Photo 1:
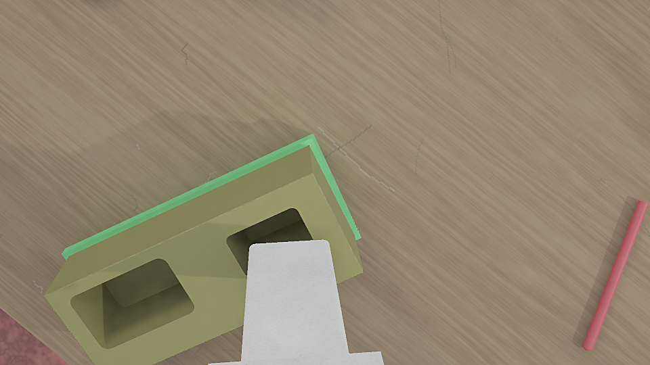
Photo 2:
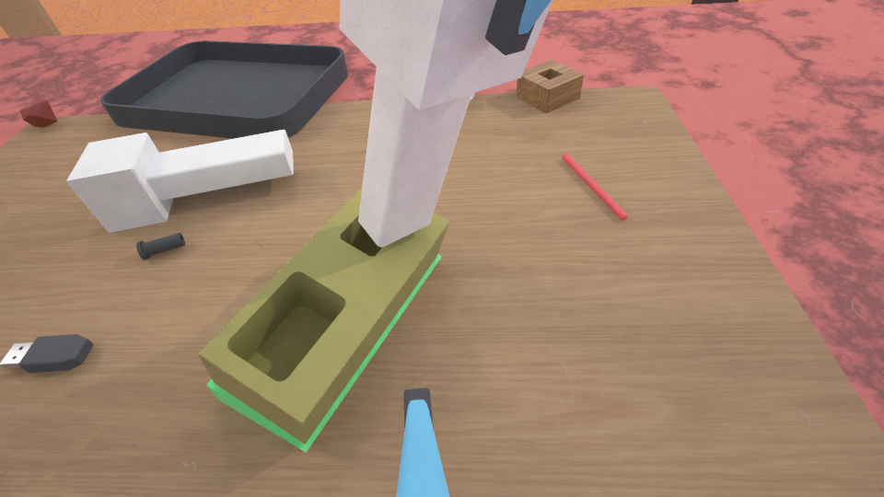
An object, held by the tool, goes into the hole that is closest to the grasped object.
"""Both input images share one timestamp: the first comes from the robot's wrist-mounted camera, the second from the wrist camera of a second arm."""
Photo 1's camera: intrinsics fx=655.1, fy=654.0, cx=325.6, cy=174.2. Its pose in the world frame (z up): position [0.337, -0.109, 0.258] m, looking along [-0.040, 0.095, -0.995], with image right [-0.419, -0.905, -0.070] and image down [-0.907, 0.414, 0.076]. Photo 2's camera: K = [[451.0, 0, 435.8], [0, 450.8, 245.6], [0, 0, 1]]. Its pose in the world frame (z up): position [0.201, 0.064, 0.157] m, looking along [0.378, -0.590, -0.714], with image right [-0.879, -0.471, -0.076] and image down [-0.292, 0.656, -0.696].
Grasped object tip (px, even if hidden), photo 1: (290, 263)
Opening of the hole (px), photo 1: (270, 242)
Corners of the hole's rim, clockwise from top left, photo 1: (223, 238), (295, 205), (317, 247), (247, 278)
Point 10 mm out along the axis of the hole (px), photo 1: (270, 255)
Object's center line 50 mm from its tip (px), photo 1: (294, 341)
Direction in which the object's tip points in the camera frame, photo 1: [-0.08, -0.35, 0.93]
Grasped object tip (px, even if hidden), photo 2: (394, 221)
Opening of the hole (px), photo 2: (373, 226)
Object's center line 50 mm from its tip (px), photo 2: (412, 141)
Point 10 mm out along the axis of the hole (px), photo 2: (375, 213)
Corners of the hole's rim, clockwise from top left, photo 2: (374, 198), (407, 217), (373, 258), (337, 237)
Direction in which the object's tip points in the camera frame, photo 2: [-0.21, 0.58, 0.79]
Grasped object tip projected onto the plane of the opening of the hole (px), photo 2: (393, 230)
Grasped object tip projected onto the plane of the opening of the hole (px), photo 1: (290, 255)
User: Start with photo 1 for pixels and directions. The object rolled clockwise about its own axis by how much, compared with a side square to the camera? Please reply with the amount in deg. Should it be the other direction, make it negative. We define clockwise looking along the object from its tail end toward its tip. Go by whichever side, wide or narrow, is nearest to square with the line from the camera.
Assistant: 0
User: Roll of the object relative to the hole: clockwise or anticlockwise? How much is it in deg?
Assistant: Clockwise, 23°
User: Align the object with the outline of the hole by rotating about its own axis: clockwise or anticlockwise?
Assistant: Anticlockwise
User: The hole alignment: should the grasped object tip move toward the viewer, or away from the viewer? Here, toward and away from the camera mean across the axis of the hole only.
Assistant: Toward
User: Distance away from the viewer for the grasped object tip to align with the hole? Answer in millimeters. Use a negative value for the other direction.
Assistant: -6
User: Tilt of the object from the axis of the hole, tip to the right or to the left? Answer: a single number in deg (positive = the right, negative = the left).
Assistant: -1
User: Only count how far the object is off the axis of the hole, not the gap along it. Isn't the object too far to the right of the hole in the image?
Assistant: Yes
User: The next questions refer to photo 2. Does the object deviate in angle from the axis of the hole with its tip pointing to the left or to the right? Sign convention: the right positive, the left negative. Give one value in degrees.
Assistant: 0
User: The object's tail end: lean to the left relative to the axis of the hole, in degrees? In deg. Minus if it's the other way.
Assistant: 0
